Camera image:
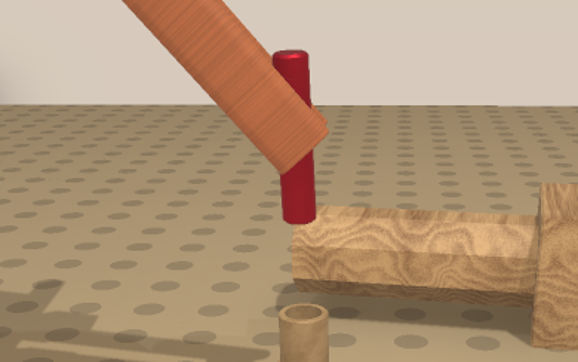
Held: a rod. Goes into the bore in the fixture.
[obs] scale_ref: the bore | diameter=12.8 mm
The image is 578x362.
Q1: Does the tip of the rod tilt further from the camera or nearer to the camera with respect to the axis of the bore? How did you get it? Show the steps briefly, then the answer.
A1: If it were straight, the rod would be seen about 74° from end-on
It's seen about 71° from end-on
Its upper end leans 74 - 71 = 3° nearer to the camera, so its tip points further from the camera
Answer: Further

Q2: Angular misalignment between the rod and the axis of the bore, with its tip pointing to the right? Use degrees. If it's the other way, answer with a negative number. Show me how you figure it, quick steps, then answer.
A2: Tip at (299, 220)
50 mm back along its center line: (290, 62)
If it were straight, that would be at (295, 60)
The difference has a component of 5.1 px to the left
At about 3.32 px/mm, that's 5.1 / 3.32 = 1.5 mm
Its upper end leans asin(1.5 / 50) = 2° that way, so its tip points to the right
Answer: 2

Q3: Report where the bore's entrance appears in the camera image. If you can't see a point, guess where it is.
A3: (303, 312)

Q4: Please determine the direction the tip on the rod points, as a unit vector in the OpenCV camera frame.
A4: [0.04, 0.89, 0.45]

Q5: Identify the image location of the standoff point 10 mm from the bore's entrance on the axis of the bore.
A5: (302, 284)

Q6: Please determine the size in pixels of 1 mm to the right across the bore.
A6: 2.9

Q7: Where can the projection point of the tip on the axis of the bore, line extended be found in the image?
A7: (301, 220)

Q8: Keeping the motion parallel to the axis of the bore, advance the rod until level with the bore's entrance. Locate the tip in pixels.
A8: (302, 311)
